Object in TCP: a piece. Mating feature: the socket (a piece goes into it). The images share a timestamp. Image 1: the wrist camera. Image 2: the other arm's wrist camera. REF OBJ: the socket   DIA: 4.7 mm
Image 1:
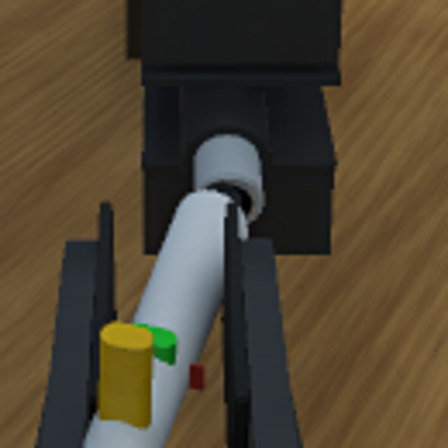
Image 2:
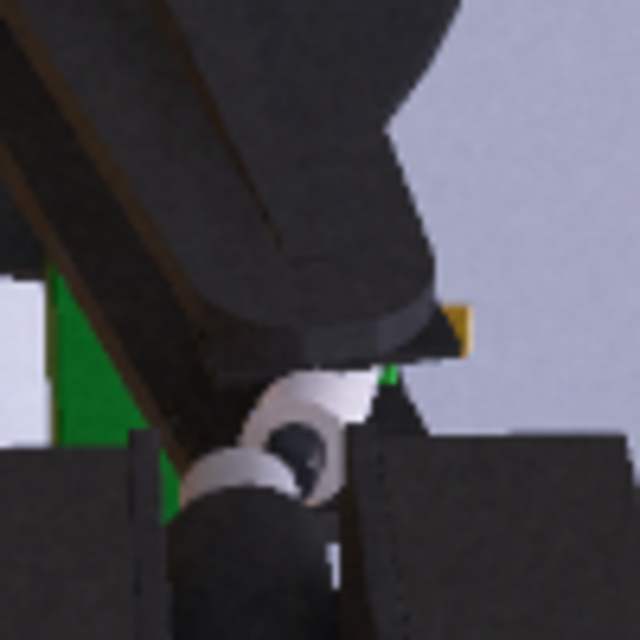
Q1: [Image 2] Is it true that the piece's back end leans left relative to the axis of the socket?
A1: no
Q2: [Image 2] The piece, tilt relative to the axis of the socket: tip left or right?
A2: left
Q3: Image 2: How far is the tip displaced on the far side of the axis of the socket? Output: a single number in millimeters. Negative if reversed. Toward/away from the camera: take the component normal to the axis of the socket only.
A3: 1.3
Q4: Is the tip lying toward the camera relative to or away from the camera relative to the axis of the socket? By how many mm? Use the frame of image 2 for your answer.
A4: away, 1.3 mm
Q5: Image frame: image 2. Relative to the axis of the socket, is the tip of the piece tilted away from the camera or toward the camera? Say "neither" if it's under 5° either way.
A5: toward
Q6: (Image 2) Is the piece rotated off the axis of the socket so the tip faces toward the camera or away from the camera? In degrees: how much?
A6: toward, 16.8°
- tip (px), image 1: (222, 199)
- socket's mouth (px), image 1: (229, 204)
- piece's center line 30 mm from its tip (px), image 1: (138, 406)
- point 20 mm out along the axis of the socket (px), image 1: (241, 375)
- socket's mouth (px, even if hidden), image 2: (237, 492)
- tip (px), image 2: (283, 478)
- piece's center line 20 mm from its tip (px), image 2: (328, 381)
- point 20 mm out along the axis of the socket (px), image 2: (221, 319)
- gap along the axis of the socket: 2.7 mm
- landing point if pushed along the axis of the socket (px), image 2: (286, 504)
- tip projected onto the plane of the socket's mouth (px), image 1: (220, 180)
